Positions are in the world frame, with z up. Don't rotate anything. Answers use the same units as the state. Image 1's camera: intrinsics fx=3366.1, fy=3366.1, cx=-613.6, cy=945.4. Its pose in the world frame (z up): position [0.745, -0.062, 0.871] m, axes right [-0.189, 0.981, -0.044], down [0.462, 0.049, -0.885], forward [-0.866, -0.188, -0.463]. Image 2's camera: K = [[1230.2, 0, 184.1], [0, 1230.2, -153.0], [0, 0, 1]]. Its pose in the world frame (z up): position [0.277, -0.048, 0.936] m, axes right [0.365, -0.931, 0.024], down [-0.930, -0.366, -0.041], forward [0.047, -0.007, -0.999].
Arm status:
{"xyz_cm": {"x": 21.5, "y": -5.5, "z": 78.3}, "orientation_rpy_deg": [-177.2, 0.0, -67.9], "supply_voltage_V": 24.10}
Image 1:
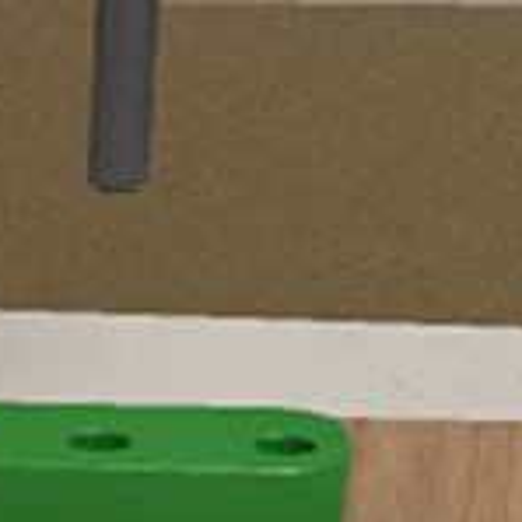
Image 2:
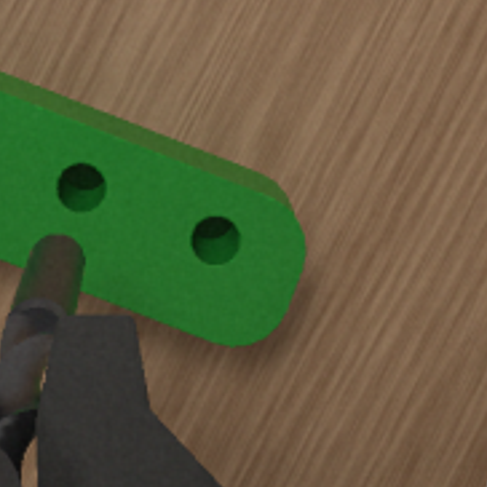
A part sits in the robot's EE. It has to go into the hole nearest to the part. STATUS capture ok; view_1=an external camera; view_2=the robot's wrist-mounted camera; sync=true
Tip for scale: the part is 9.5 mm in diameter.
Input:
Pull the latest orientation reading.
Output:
[-177.2, 0.0, -67.9]
